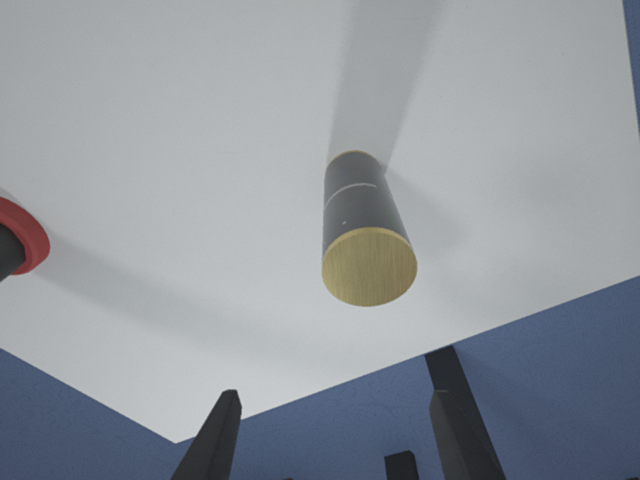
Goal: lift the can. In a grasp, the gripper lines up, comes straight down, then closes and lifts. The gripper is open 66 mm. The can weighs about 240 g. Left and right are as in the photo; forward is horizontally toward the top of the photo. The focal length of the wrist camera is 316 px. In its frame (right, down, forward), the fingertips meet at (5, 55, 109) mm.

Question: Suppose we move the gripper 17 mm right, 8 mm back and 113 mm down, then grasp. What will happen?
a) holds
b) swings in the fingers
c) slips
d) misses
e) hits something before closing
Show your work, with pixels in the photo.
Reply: Open fingertips: (306, 240) and (407, 238)
Their height above the table: 97 mm
Way in: clear.
The fingers overlap it by 37 mm from their tips.
Width at the pads: 53 mm
Once gripped, the pads press on it head-on.
Weight: about 240 g
Center of mass: (359, 214), 2 mm horizontally from the middle of where it's gripped
The pads can hold that.
Answer: a

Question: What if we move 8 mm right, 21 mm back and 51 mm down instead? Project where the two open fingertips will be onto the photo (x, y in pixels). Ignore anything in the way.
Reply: (283, 326) and (411, 326)

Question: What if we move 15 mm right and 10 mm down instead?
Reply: (285, 373) and (464, 373)

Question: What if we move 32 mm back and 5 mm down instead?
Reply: (253, 430) and (412, 431)

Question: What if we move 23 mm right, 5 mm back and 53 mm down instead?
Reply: (313, 301) and (448, 300)

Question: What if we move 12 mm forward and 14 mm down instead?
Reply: (244, 344) and (427, 344)

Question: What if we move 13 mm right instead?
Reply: (276, 399) and (469, 400)

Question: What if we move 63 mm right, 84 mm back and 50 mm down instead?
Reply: (377, 399) and (485, 399)

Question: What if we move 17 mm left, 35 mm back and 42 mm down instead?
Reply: (236, 357) and (363, 357)
